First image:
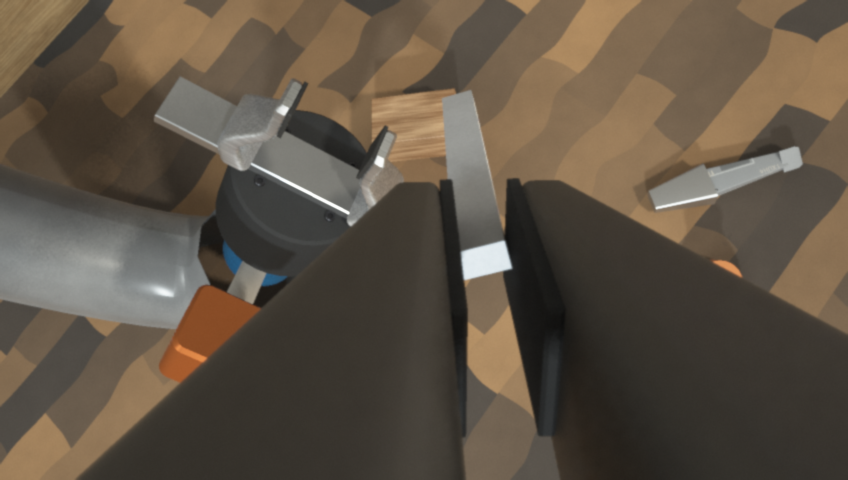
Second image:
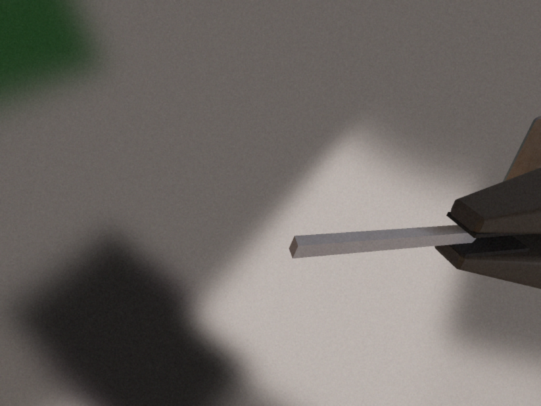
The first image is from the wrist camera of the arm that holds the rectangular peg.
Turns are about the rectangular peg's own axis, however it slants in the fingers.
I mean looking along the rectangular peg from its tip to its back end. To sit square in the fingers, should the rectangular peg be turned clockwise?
no
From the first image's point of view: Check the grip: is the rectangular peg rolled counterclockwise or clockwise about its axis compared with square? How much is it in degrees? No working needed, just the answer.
counterclockwise, 15.4°
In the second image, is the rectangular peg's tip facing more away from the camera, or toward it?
toward
